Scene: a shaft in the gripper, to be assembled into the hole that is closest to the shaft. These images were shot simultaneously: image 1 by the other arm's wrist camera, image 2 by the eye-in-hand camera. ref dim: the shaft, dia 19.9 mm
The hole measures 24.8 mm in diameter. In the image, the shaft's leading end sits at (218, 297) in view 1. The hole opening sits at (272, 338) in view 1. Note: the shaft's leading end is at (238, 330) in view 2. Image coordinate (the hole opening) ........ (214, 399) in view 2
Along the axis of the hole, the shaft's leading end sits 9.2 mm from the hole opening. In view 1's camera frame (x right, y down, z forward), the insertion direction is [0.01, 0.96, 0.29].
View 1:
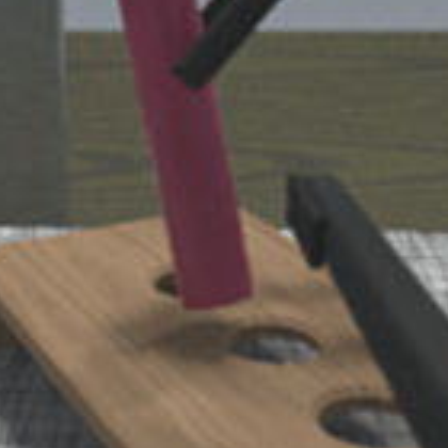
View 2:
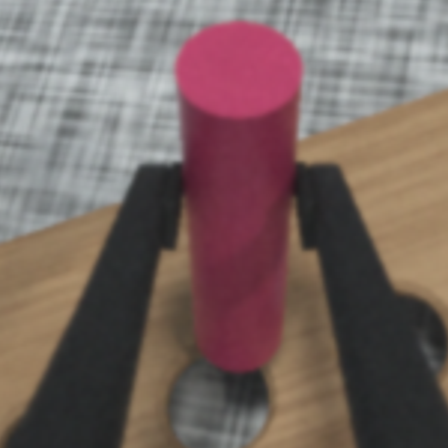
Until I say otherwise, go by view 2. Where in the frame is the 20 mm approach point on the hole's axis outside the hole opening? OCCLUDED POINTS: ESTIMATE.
(194, 377)
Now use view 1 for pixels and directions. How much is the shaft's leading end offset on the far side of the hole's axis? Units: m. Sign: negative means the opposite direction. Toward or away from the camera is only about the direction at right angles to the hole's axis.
0.004
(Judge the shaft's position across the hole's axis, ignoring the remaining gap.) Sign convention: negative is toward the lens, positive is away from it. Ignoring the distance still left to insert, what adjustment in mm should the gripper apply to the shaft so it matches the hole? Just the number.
-4
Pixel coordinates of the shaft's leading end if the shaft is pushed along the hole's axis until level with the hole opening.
(217, 329)
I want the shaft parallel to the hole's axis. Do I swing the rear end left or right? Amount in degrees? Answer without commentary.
Right, 12°
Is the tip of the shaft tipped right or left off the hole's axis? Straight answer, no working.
Right
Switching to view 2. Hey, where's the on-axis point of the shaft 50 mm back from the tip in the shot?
(238, 208)
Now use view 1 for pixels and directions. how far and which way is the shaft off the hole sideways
14 mm left
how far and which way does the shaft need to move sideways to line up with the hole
14 mm right
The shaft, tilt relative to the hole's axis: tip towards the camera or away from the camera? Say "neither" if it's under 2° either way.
Towards
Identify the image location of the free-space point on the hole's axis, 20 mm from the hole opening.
(275, 267)
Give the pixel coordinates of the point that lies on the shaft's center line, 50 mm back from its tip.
(180, 113)
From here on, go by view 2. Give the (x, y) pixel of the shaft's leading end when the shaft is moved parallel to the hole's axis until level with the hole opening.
(246, 342)
